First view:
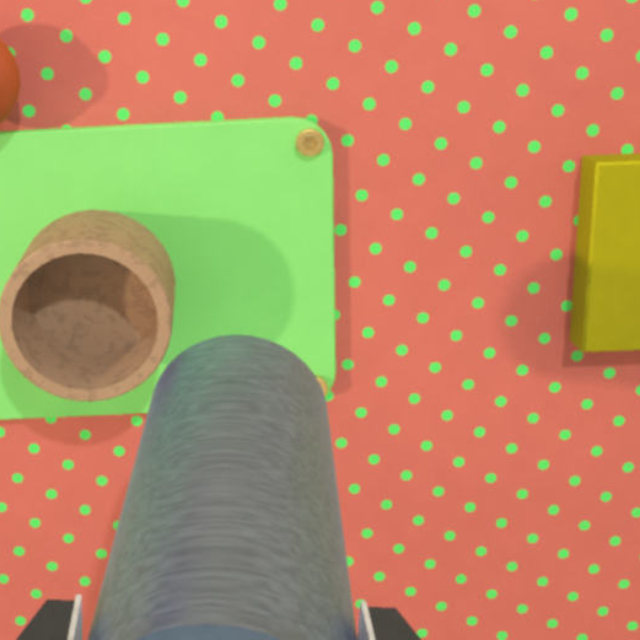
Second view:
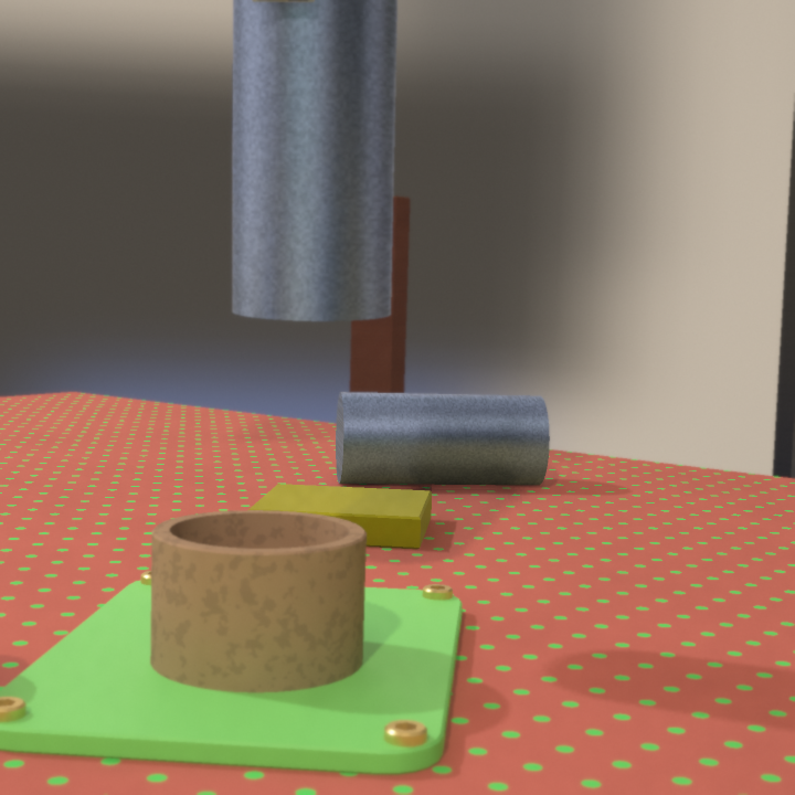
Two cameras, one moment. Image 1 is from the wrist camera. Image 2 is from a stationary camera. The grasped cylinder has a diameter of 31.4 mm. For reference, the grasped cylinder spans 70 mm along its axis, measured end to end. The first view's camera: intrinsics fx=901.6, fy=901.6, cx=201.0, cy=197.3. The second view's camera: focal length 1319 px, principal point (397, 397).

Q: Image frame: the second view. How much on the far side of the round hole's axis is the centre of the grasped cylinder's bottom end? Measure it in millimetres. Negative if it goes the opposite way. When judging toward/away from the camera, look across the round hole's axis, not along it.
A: 30.7
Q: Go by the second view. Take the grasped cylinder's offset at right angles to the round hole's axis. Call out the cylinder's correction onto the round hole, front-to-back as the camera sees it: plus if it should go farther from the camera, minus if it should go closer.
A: -30.7 mm
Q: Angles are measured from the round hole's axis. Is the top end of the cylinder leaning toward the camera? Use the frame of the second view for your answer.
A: Yes
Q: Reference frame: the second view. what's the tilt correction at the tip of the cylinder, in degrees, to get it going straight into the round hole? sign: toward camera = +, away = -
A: +4°
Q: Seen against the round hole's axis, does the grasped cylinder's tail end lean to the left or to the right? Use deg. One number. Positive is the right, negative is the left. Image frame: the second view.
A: -1
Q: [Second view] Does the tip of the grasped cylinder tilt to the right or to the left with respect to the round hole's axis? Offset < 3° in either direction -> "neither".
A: neither
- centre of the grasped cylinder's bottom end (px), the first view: (238, 416)
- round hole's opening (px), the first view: (84, 322)
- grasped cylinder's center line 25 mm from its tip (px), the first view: (233, 498)
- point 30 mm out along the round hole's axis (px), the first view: (64, 386)
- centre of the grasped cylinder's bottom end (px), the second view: (311, 312)
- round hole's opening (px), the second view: (260, 529)
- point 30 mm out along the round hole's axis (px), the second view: (263, 361)
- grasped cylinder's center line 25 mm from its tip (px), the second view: (313, 184)
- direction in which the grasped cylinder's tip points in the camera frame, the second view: [-0.02, 0.99, 0.17]
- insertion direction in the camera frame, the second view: [-0.03, 0.99, 0.10]
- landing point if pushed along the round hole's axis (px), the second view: (307, 499)
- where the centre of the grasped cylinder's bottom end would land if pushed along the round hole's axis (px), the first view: (232, 331)
